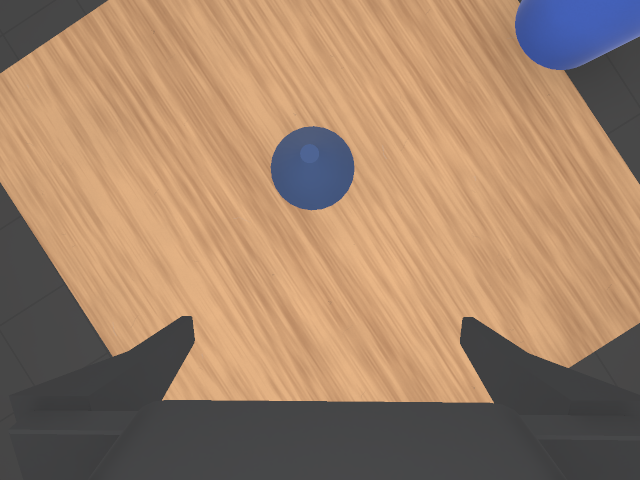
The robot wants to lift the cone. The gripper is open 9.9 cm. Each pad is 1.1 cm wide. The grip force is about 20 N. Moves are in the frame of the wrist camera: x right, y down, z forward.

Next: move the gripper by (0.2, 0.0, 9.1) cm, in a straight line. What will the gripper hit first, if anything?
The table
